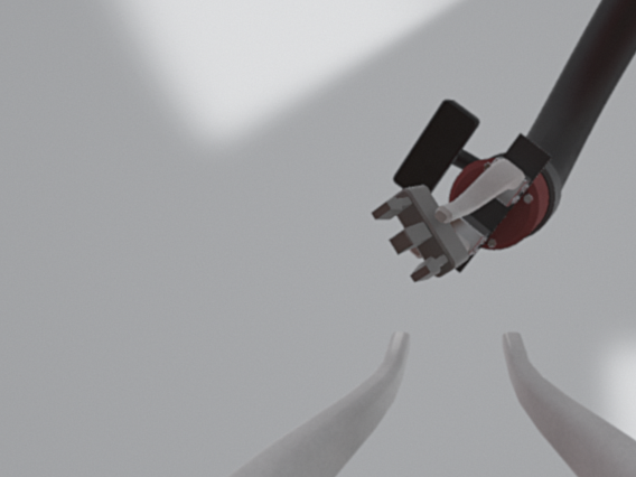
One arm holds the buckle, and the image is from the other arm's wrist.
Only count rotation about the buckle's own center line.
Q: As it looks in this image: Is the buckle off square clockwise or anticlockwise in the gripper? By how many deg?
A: clockwise, 19°
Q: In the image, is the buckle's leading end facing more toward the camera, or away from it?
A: toward
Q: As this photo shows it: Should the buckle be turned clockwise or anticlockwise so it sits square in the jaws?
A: anticlockwise
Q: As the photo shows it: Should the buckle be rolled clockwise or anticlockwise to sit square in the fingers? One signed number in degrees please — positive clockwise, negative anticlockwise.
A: -19
